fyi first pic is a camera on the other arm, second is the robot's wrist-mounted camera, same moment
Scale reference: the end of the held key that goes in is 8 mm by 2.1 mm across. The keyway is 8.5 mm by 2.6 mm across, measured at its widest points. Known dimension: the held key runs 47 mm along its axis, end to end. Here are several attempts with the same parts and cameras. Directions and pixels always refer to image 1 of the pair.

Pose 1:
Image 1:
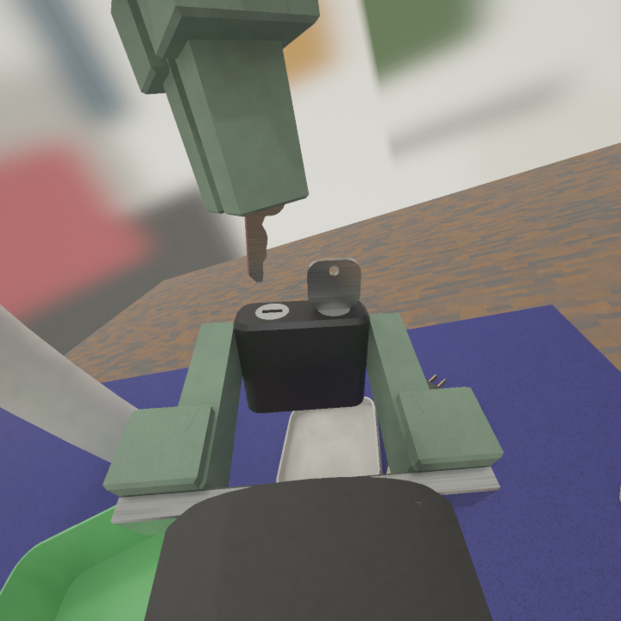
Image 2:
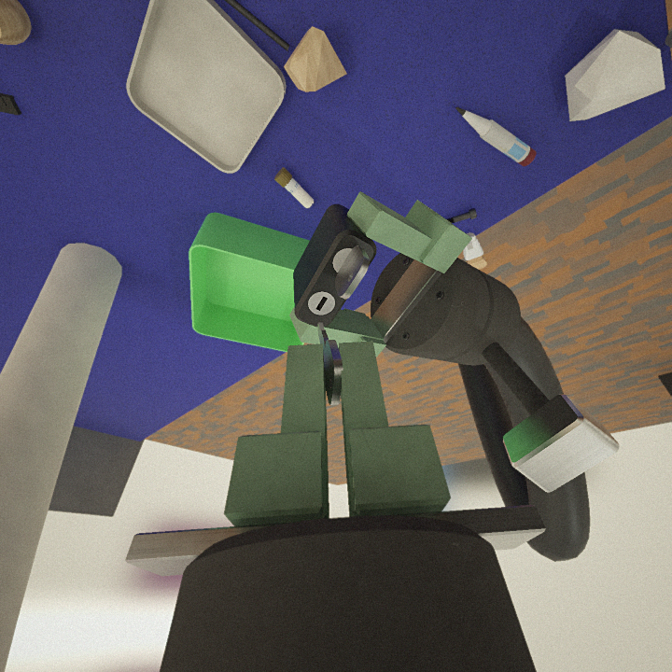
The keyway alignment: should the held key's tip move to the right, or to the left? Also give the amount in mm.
4.0 mm right
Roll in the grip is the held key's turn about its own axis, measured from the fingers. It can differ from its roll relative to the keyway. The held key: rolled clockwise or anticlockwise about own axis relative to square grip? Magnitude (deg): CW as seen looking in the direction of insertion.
7.3° clockwise
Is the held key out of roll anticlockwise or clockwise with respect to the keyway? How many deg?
24.2° anticlockwise
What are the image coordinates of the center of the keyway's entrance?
(272, 311)
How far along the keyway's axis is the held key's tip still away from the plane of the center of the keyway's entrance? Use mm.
13.8 mm

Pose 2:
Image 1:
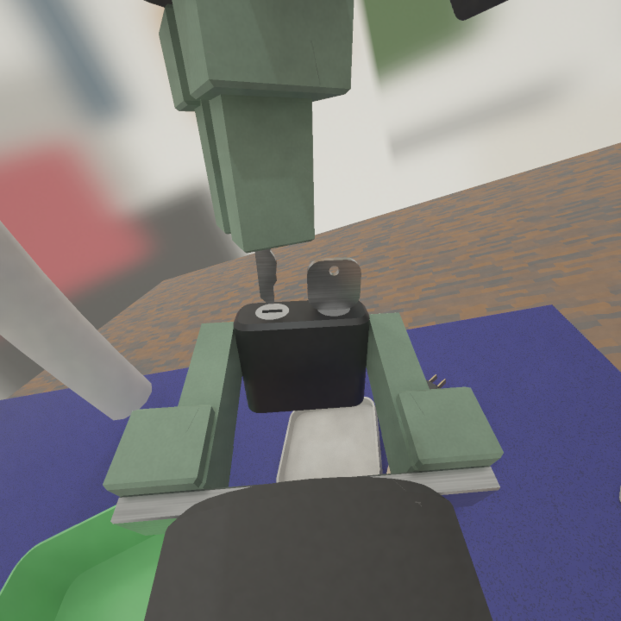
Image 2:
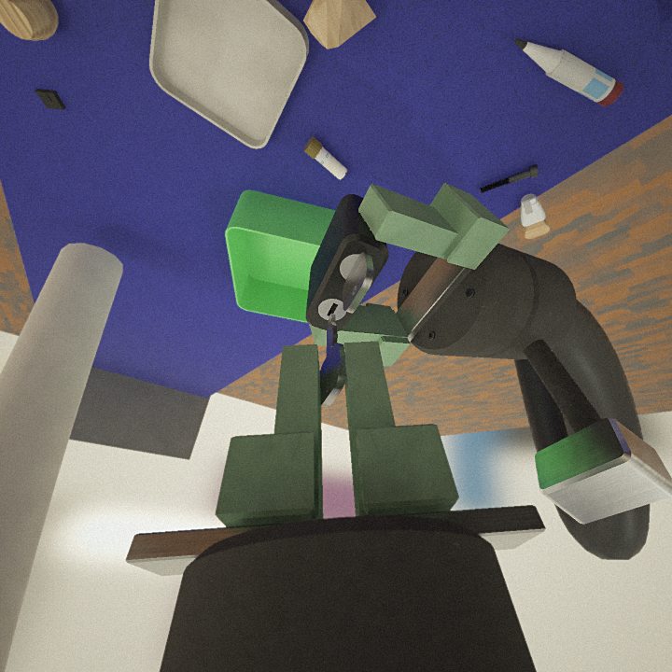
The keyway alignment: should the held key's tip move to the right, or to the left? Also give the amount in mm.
0.1 mm right
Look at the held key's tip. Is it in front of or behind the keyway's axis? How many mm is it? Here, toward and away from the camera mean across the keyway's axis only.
0.0 mm
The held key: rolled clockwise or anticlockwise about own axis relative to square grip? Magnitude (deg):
25.2° clockwise
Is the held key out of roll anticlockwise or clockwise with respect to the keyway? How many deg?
0.0°
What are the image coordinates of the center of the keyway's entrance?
(272, 311)
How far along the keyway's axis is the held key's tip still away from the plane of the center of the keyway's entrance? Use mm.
4.0 mm

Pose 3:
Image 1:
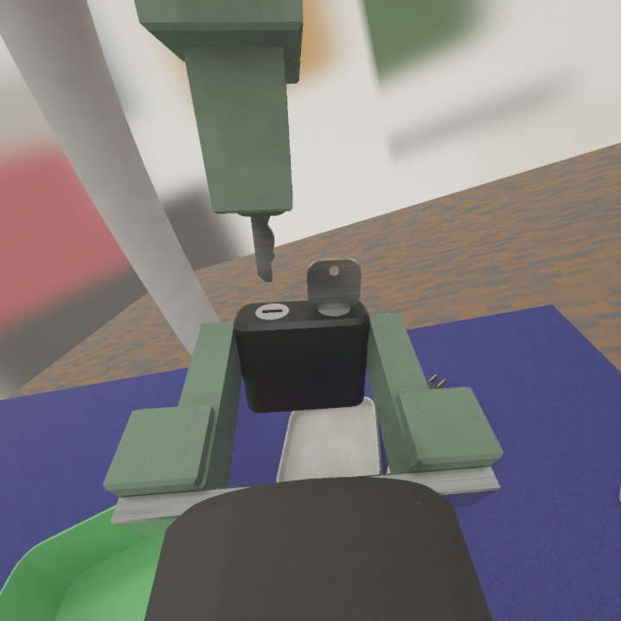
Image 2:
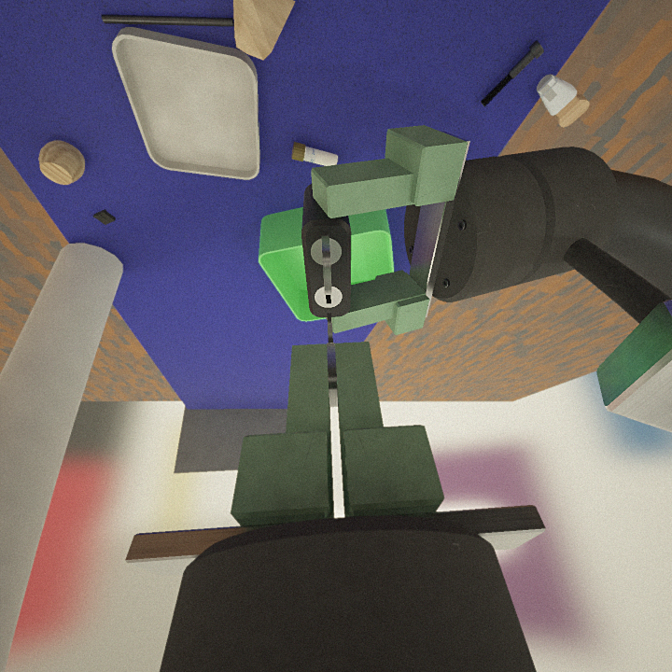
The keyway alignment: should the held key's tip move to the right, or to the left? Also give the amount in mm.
0.0 mm
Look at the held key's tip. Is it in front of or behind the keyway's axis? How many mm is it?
0.0 mm
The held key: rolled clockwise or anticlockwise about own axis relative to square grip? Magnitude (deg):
0.0°
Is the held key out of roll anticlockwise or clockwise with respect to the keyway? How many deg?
0.0°
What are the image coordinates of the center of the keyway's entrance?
(272, 311)
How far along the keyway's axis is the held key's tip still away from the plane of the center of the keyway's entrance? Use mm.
13.7 mm

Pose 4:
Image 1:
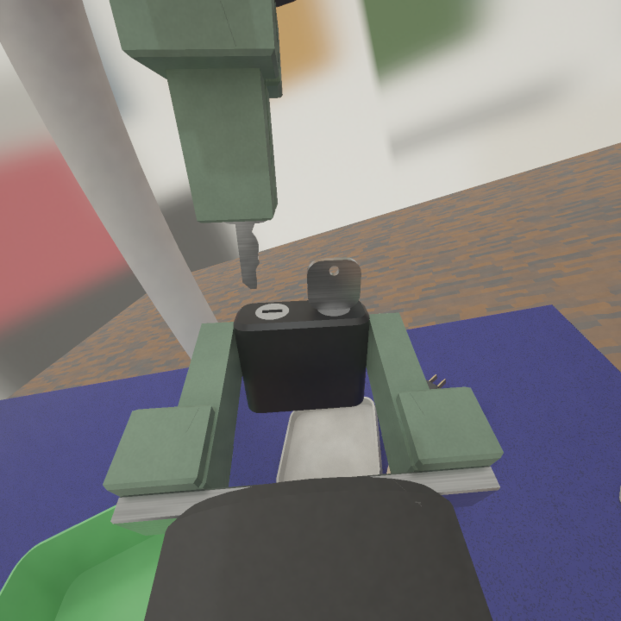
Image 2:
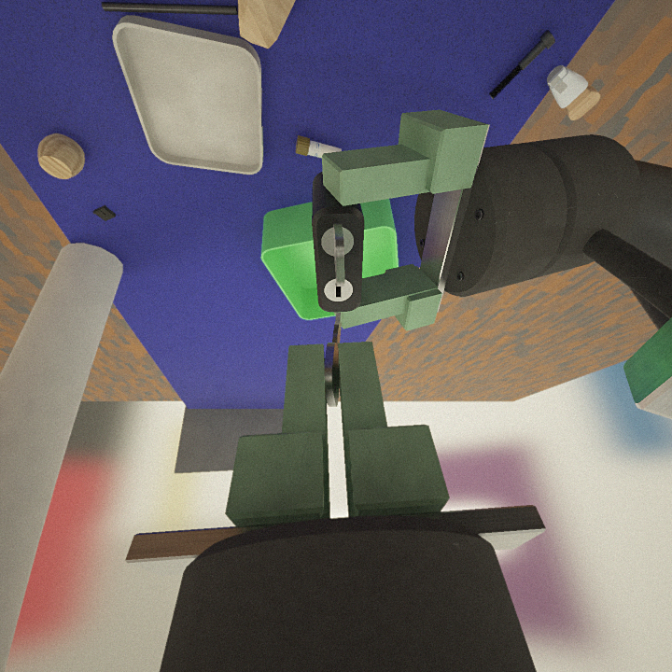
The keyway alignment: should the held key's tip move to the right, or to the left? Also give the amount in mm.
6.3 mm right
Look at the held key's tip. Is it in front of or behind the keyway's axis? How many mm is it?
1.5 mm behind
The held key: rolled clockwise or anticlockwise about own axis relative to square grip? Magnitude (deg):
4.9° anticlockwise
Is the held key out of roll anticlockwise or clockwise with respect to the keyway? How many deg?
4.9° anticlockwise
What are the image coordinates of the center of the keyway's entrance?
(272, 311)
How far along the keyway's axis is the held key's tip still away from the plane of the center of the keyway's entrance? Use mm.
10.6 mm
